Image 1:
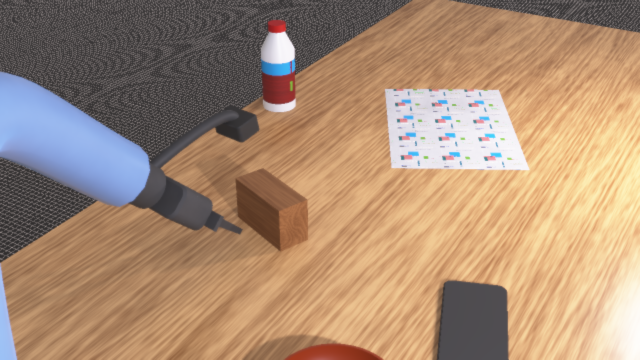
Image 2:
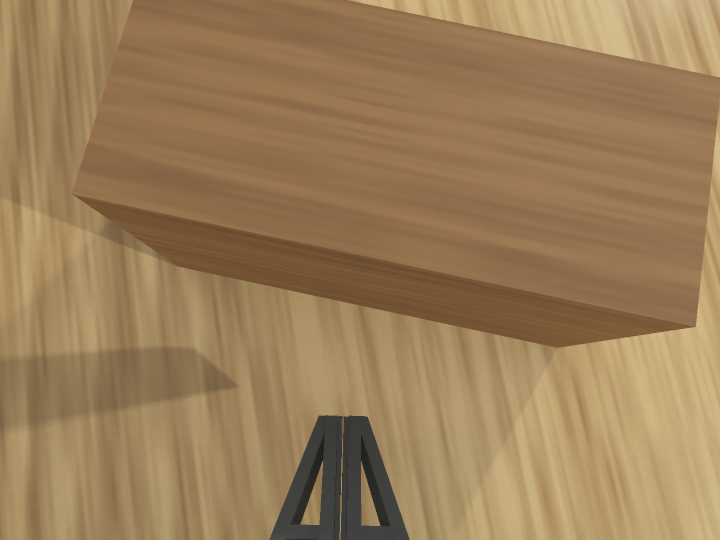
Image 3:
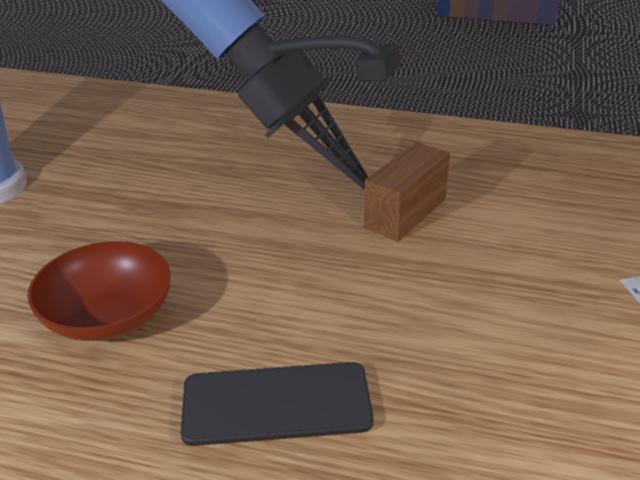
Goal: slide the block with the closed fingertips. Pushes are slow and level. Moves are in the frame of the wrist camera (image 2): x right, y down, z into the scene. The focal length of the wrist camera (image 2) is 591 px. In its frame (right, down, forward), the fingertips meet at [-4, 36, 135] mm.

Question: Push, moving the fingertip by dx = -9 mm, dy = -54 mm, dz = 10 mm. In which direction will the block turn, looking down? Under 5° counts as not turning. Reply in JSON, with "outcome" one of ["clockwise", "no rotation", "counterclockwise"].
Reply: {"outcome": "clockwise"}

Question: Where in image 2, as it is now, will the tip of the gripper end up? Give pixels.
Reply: [308, 197]
